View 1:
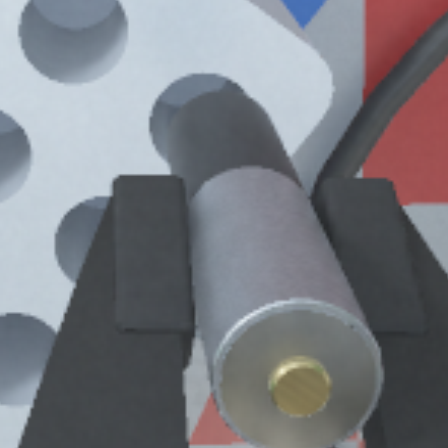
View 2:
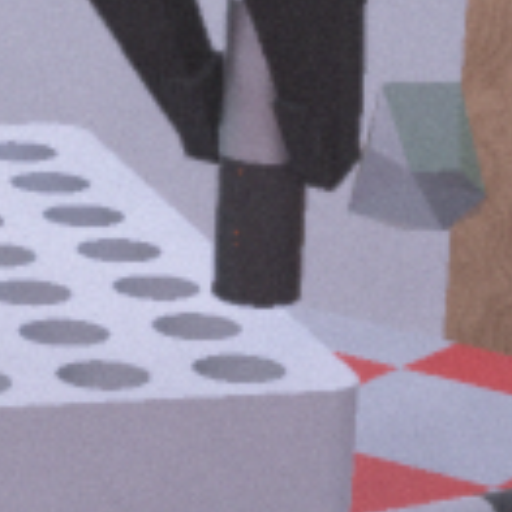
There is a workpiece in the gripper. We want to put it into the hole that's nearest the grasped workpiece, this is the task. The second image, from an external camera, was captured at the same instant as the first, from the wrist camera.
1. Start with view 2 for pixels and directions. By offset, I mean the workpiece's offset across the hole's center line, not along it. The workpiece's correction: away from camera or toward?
Toward the camera.
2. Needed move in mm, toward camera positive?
1 mm
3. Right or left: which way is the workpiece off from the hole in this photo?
It's off to the right.
